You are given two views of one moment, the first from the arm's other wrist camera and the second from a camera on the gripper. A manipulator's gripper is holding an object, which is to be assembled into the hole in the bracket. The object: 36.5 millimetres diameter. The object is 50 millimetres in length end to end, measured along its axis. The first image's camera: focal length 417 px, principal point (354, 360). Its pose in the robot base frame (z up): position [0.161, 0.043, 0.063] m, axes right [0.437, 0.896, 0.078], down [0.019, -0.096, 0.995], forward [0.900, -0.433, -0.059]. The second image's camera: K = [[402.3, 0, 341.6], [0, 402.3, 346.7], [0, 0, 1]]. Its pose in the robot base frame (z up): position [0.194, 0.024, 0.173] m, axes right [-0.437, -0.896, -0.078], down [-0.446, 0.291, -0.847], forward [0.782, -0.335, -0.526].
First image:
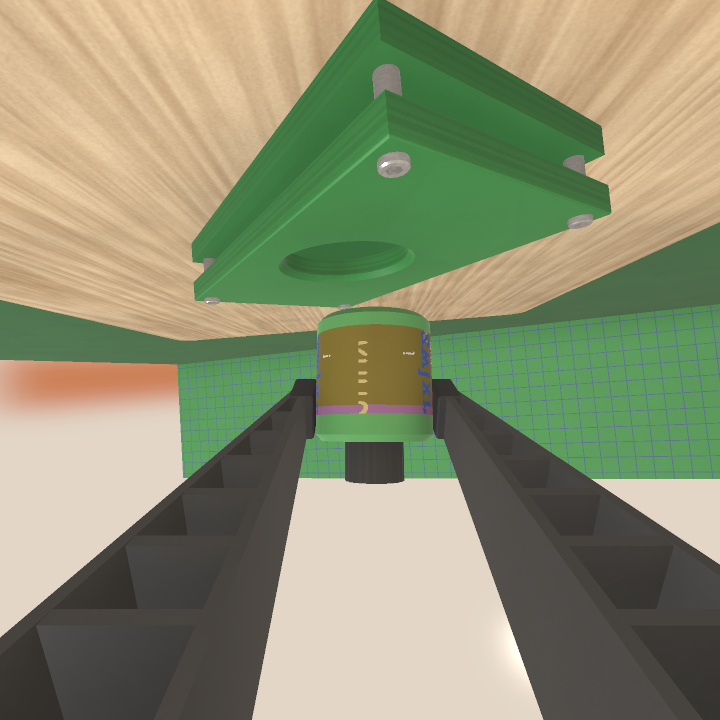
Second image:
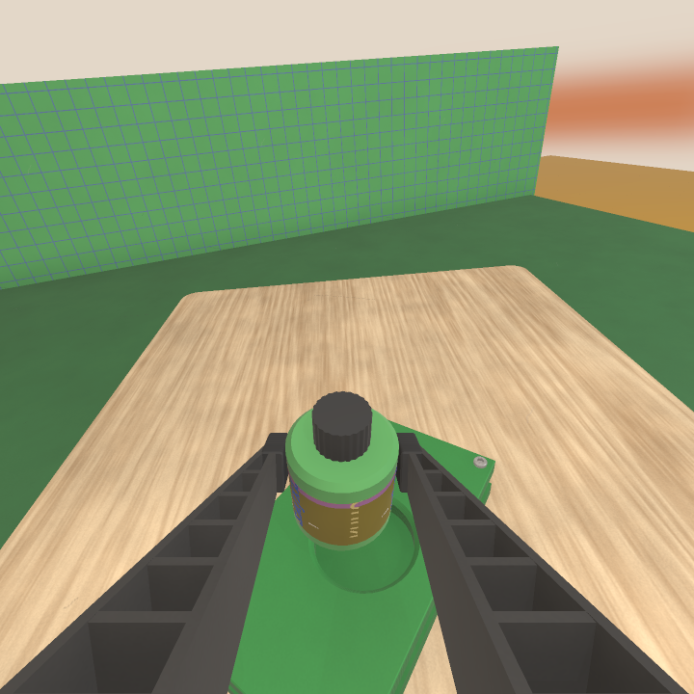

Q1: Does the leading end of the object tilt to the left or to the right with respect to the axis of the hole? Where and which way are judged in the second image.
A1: left
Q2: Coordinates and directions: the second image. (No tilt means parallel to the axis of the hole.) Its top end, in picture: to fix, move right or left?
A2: left
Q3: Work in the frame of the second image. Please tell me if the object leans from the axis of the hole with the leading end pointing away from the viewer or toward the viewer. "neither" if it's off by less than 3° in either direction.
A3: away
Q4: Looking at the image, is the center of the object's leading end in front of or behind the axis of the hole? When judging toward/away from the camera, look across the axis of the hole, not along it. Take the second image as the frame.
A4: behind
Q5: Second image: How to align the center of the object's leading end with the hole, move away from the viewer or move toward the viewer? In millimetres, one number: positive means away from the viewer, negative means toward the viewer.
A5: -1.2
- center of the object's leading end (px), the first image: (373, 320)
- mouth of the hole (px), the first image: (347, 264)
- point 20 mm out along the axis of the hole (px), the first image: (351, 325)
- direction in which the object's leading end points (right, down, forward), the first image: [0.00, -0.99, 0.16]
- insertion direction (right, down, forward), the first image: [-0.08, -1.00, 0.06]
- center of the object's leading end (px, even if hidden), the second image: (342, 504)
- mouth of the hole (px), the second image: (363, 535)
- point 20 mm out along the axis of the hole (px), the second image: (360, 503)
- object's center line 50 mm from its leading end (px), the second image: (342, 413)
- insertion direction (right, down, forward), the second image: [0.08, 0.85, 0.53]
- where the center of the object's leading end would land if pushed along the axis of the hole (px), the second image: (345, 534)
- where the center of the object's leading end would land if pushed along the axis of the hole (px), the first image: (368, 263)
